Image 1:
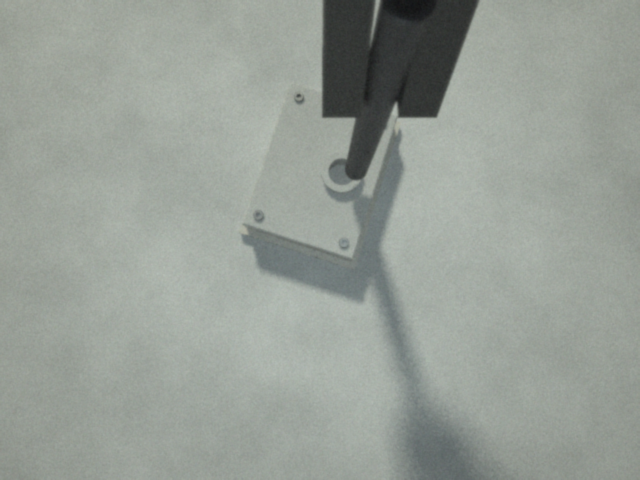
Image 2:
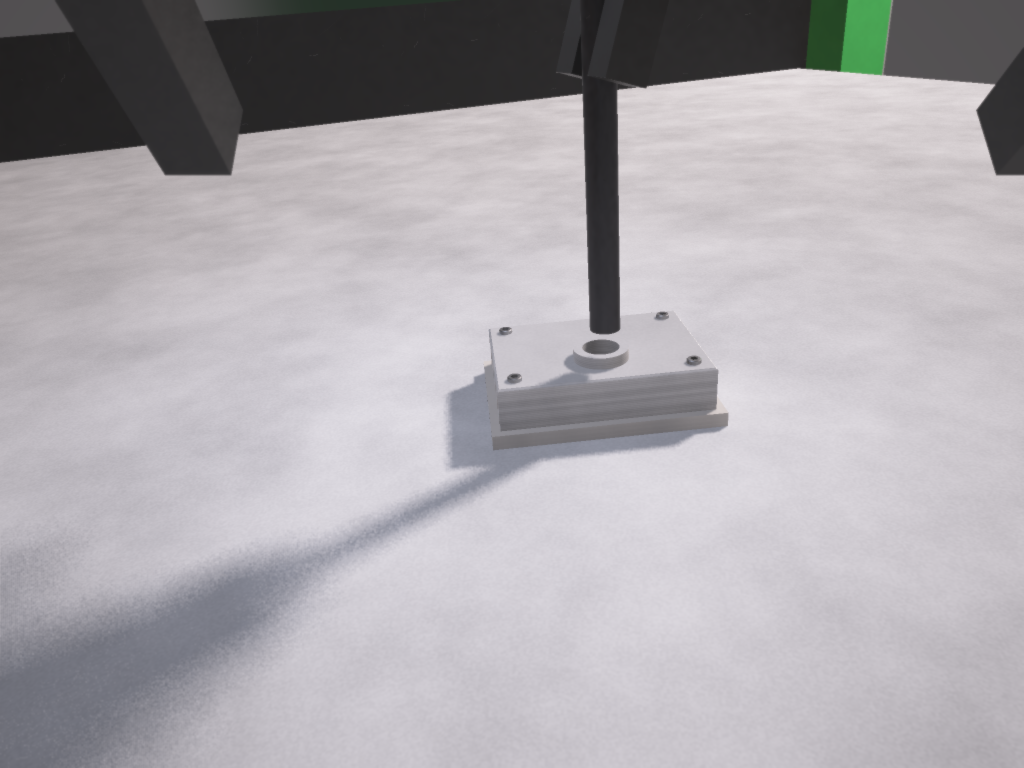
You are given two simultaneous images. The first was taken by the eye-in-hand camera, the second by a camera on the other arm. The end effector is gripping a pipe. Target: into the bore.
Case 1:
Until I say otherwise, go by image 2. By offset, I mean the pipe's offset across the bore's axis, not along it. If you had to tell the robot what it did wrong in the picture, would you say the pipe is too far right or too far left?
I'd say it's too far right.

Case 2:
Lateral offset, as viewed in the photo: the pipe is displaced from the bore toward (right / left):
Right

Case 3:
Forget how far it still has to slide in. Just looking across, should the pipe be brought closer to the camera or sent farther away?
farther away

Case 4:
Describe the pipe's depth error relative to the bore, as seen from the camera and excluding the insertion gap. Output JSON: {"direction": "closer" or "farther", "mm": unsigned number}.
{"direction": "closer", "mm": 5.0}
